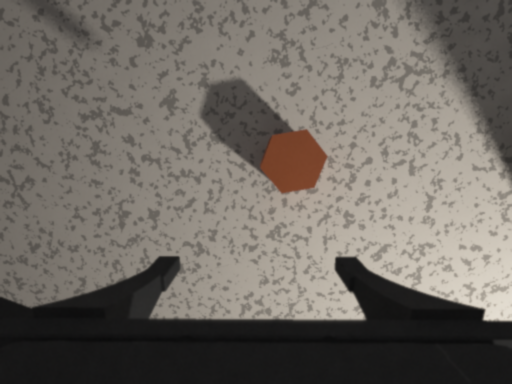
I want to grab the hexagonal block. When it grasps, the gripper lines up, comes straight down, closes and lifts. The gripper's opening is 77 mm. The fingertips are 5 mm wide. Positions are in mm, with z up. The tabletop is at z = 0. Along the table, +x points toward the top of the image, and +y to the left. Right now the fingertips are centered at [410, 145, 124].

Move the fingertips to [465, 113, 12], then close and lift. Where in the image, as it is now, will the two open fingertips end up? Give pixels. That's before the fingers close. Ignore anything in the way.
[250, 152] and [329, 152]

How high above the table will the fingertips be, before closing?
12 mm

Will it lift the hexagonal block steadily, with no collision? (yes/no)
yes
